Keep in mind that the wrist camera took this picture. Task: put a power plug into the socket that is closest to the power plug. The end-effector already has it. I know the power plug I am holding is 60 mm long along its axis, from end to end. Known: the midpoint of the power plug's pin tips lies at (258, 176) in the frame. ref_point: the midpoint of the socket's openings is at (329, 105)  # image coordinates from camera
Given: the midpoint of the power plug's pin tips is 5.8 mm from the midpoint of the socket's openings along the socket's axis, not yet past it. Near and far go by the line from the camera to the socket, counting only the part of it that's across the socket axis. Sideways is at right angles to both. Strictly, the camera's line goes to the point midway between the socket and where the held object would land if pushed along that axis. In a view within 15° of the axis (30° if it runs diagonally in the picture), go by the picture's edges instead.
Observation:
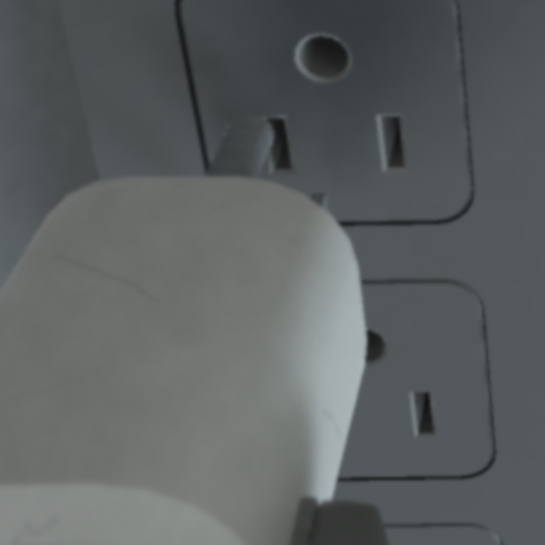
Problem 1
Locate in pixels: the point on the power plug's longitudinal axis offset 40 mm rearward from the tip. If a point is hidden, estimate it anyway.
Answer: (144, 451)
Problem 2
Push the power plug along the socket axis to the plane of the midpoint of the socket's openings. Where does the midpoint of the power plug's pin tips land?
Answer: (270, 147)
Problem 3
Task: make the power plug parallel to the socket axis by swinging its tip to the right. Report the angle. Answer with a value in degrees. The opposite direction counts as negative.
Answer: 0
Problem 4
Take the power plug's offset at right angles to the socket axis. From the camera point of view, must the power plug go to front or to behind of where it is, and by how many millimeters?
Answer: To front, 7.8 mm
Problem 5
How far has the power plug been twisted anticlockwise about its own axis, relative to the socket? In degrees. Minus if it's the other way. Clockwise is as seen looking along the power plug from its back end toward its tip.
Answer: -1
